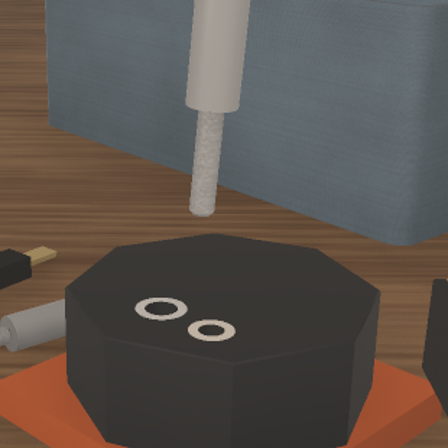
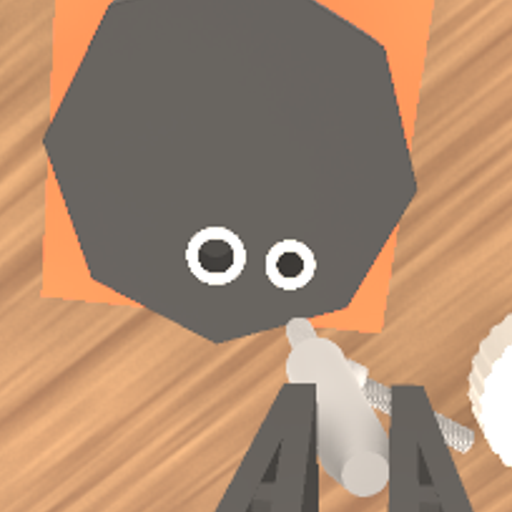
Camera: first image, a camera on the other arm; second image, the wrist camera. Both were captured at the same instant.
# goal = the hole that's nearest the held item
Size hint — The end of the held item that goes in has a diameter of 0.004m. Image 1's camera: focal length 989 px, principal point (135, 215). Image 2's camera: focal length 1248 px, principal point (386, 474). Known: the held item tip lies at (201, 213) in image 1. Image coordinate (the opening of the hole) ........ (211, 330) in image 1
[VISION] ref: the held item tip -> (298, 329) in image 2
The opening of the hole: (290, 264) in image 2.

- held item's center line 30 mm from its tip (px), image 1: (219, 28)
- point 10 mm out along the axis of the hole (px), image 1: (213, 276)
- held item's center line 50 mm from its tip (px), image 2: (356, 454)
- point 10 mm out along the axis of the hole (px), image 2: (293, 281)
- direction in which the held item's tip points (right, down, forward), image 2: [-0.20, -0.39, 0.90]
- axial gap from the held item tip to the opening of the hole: 22 mm
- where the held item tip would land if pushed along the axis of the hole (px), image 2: (290, 287)
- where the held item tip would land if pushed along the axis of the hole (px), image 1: (198, 338)
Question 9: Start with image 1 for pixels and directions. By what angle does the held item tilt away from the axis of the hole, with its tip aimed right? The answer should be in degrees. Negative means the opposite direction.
-4.0
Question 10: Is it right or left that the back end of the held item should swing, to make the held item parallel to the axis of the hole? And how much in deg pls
left, 4.0°
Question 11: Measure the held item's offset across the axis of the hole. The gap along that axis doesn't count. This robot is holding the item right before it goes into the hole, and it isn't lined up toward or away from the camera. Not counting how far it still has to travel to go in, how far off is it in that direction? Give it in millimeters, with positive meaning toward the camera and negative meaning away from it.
+3 mm
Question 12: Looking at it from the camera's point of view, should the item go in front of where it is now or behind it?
behind
